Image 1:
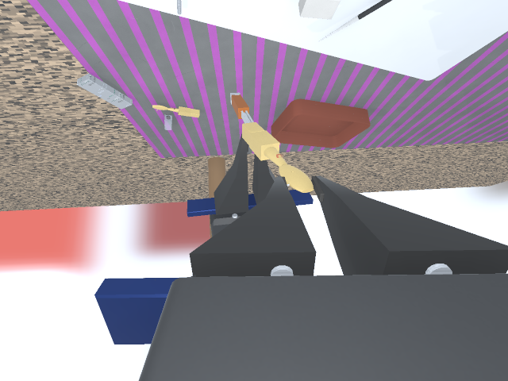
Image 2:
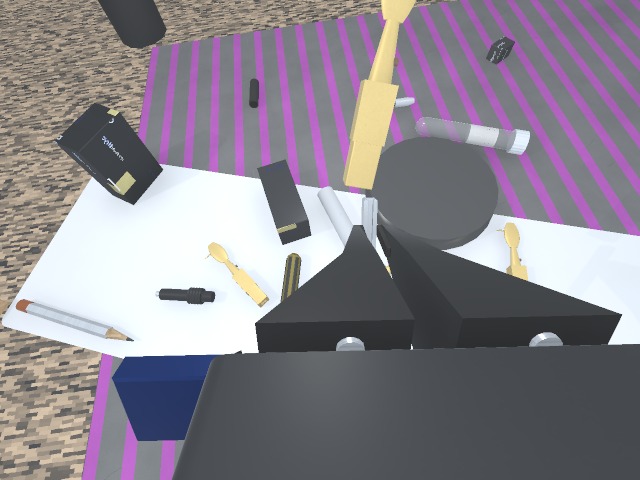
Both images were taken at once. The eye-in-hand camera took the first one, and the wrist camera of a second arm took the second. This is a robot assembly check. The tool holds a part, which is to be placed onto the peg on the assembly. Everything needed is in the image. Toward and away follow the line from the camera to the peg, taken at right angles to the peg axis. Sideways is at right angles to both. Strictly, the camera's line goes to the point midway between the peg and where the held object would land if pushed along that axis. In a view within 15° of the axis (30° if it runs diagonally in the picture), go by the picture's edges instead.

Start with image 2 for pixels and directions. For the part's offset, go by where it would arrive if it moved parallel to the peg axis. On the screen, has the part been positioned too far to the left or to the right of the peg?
It has been positioned too far to the left.
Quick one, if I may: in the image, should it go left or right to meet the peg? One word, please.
right
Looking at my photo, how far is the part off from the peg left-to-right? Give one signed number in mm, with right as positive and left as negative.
-5.3 mm
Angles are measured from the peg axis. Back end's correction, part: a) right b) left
b
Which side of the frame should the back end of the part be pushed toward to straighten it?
Left
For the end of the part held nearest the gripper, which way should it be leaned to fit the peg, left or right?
left
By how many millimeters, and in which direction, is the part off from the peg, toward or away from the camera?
2.8 mm away from the camera
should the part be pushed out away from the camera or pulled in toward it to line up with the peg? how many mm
pulled in toward the camera, 2.8 mm
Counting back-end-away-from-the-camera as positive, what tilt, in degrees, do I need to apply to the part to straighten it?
2 degrees
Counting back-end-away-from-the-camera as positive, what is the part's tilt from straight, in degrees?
-2 degrees
